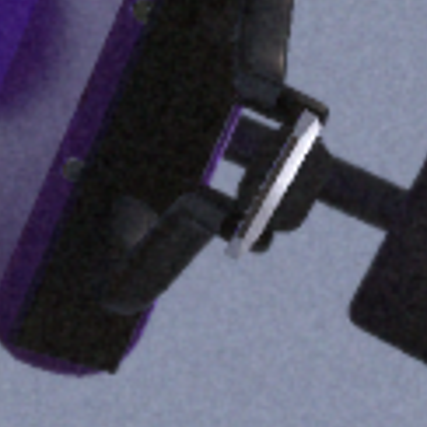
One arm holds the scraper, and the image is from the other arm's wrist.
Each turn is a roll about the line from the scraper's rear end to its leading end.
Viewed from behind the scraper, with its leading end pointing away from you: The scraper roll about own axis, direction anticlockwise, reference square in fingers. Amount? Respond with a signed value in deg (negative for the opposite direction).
5.2
